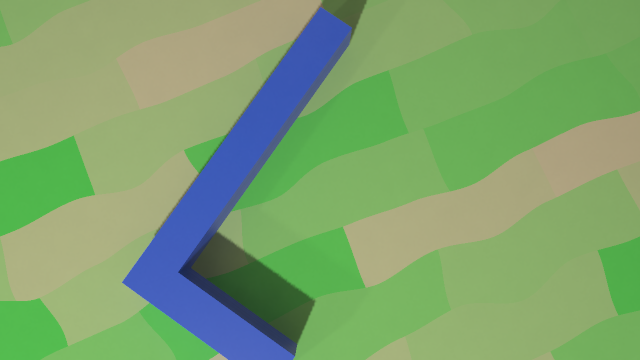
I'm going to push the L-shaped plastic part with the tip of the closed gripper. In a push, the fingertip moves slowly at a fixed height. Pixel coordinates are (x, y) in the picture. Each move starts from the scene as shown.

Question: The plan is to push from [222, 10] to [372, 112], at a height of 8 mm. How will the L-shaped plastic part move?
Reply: It slides, and turns clockwise by about 30° (seen from above).

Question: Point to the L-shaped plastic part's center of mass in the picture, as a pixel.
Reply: [239, 203]

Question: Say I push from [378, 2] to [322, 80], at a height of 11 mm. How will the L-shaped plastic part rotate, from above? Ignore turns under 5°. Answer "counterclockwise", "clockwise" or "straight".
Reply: straight
